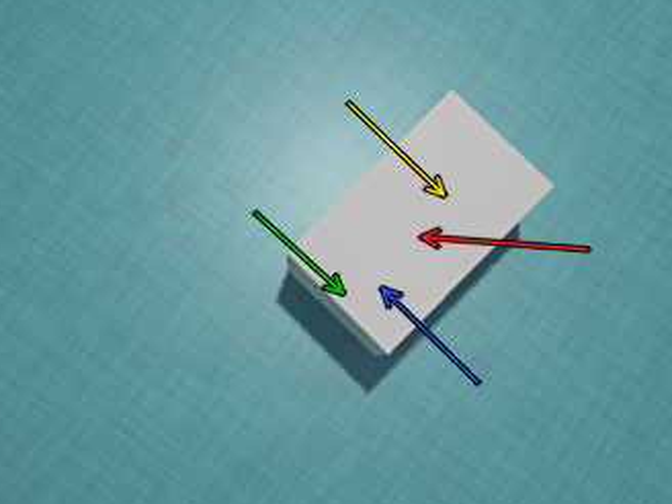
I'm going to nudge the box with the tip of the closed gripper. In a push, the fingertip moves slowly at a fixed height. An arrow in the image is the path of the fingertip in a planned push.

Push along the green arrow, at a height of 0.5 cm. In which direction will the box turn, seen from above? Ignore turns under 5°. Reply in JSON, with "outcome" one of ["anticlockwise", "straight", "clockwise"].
{"outcome": "anticlockwise"}
